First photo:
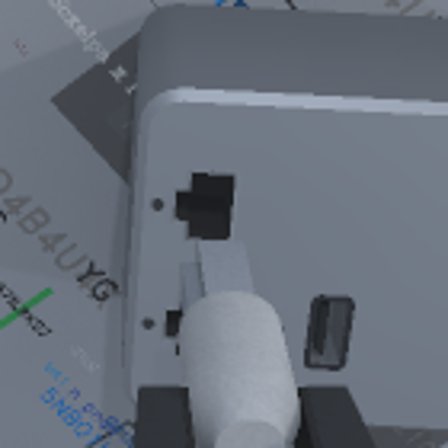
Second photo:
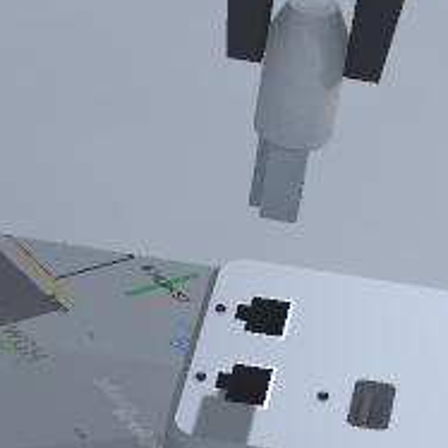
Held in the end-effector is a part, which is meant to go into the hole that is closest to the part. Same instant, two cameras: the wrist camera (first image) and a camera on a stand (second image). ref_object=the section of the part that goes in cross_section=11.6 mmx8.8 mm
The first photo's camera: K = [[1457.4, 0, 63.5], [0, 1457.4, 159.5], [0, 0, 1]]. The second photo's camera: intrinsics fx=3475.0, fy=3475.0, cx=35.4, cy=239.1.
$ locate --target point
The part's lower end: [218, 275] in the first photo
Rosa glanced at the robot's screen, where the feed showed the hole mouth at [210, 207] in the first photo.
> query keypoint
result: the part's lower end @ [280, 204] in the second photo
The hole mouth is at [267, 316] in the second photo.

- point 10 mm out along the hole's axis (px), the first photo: [213, 238]
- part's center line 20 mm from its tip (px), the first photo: [232, 354]
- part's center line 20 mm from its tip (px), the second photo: [296, 106]
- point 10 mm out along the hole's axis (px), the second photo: [272, 269]
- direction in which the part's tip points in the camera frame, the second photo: [-0.10, 0.84, 0.53]
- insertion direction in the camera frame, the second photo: [-0.06, 0.85, 0.53]
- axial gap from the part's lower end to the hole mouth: 22.9 mm
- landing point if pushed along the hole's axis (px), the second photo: [268, 313]
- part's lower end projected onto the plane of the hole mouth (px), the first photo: [211, 201]

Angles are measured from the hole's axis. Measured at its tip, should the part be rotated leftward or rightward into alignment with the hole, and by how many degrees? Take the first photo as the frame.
Rightward, 3°

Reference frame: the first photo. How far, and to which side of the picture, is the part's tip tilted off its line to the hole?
3° to the left

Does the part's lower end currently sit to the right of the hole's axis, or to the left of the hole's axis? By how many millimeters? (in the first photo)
0.2 mm right

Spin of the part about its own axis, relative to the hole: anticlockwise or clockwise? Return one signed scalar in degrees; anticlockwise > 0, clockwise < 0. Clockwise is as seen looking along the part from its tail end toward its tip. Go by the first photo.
2

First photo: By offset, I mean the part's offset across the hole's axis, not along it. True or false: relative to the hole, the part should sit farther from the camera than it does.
True

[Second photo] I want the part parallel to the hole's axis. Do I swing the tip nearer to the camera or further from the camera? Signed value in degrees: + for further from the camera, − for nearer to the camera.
0
